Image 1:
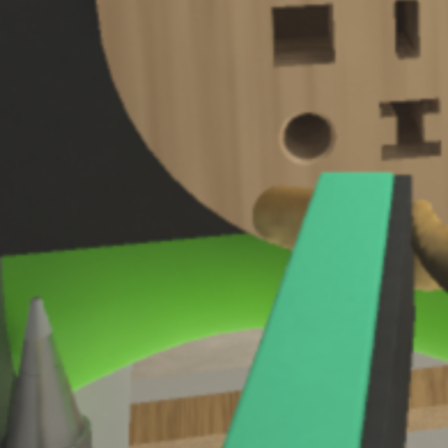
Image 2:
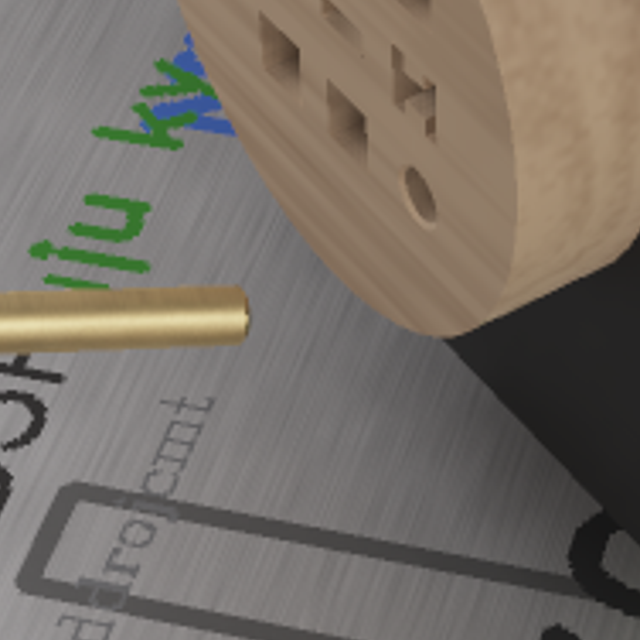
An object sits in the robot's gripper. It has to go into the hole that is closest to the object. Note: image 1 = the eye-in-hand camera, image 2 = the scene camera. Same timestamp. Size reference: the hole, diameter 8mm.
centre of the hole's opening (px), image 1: (307, 137)
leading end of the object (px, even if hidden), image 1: (279, 213)
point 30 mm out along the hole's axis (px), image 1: (313, 205)
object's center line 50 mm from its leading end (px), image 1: (394, 238)
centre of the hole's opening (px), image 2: (417, 197)
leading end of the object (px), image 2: (243, 315)
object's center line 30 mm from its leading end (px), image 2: (13, 322)
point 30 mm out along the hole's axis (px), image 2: (221, 287)
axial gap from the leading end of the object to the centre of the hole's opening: 28.0 mm
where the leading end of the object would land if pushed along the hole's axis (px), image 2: (424, 230)
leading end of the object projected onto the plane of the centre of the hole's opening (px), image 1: (278, 149)

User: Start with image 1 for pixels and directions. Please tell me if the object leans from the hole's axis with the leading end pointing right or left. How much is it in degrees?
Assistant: left, 13°

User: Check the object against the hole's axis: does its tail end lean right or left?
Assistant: right

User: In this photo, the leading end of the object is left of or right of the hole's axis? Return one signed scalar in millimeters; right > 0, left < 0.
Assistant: -4.8

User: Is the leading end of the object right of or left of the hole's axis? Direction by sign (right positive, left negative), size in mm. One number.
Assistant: -4.8

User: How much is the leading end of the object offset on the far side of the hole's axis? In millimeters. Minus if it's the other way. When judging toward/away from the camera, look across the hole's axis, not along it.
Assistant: 1.5

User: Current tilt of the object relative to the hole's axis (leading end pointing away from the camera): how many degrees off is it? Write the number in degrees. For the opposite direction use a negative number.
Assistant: 18

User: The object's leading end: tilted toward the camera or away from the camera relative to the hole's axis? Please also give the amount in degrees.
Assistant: away, 18°
